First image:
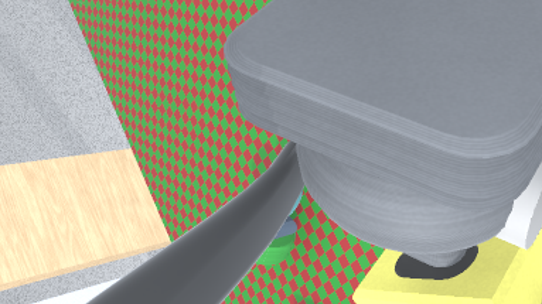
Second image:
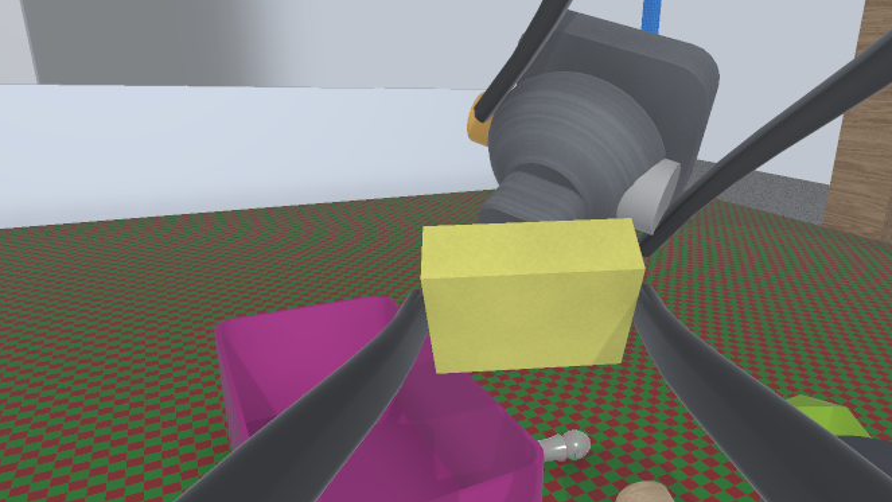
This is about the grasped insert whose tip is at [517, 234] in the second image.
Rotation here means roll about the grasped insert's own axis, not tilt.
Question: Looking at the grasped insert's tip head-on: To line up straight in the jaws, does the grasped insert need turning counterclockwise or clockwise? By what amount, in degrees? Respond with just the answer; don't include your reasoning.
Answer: 28° clockwise
